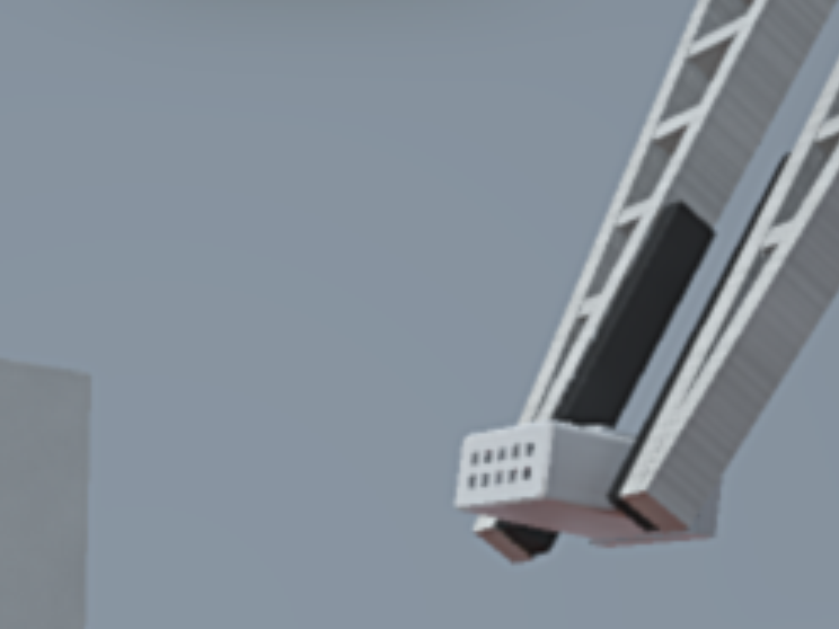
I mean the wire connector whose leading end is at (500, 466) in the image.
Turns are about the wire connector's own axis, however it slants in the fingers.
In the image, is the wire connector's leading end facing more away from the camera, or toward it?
toward

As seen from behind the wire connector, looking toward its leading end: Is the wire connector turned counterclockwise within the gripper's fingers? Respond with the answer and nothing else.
yes

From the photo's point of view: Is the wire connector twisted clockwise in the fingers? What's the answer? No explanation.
yes
